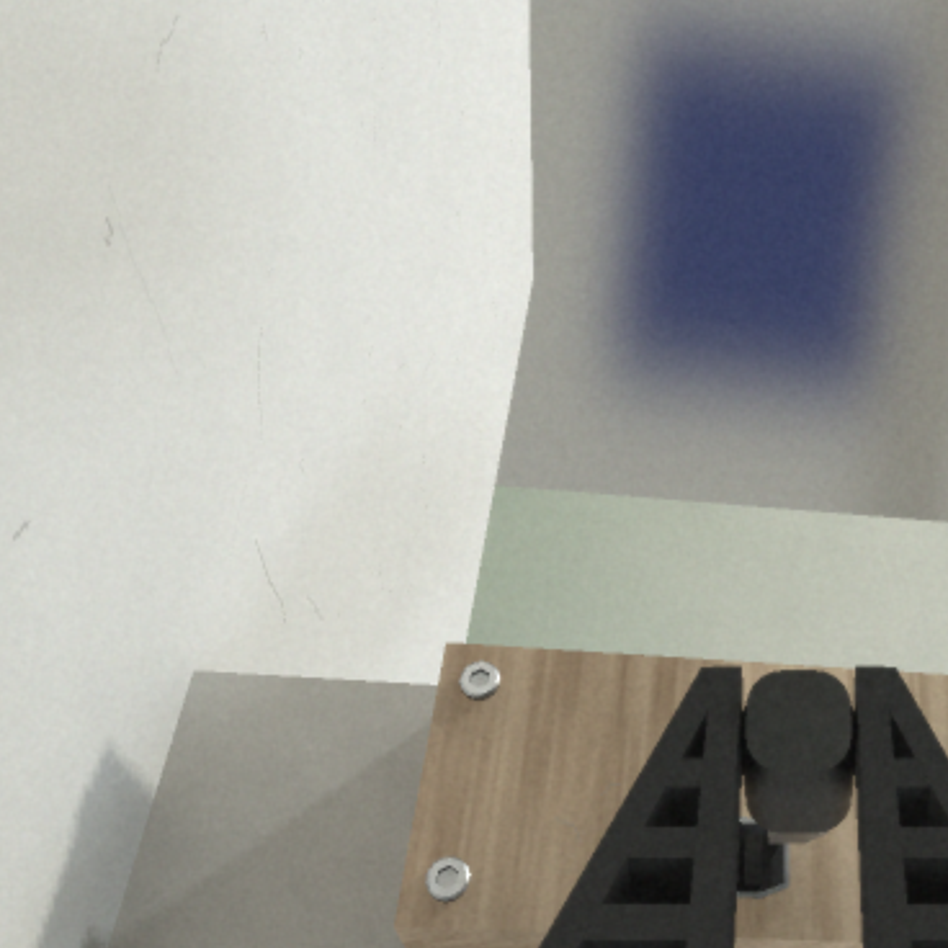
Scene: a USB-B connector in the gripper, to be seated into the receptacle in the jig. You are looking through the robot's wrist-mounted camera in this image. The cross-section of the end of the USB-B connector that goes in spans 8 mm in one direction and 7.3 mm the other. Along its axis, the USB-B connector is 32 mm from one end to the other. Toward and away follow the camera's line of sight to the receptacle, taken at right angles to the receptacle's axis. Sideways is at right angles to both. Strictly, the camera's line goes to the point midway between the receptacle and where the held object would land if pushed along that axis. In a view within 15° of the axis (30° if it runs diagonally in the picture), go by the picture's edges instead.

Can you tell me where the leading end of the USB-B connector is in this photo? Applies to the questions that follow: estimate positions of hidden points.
(798, 810)

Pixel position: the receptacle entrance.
(754, 857)

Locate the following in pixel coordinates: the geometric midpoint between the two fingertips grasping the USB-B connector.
(798, 692)

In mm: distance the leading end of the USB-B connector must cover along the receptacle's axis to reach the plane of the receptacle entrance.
10 mm

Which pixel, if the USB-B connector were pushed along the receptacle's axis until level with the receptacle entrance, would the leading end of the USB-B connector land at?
(786, 834)

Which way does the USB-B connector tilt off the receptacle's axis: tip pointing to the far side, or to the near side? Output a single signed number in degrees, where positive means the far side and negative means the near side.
5

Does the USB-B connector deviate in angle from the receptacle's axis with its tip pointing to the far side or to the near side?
far side

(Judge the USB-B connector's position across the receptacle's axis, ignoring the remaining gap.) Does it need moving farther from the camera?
No.

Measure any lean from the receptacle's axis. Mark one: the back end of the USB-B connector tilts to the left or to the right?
left

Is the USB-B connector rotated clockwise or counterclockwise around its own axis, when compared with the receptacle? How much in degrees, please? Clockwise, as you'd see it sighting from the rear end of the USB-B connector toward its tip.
0 deg

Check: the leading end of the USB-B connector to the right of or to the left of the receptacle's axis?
right

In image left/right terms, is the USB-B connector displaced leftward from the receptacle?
No
